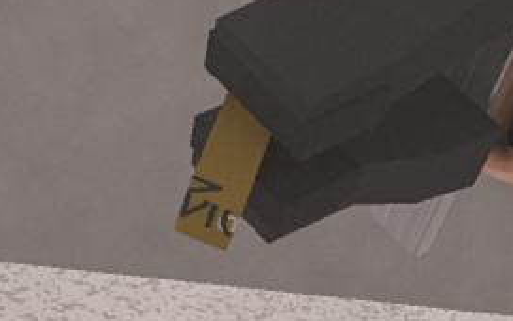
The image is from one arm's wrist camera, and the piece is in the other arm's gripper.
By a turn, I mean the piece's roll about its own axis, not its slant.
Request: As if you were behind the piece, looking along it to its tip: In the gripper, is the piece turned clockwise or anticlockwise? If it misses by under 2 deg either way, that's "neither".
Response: anticlockwise
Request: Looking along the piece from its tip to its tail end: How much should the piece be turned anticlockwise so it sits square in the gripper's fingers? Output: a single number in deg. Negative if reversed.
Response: 6.3
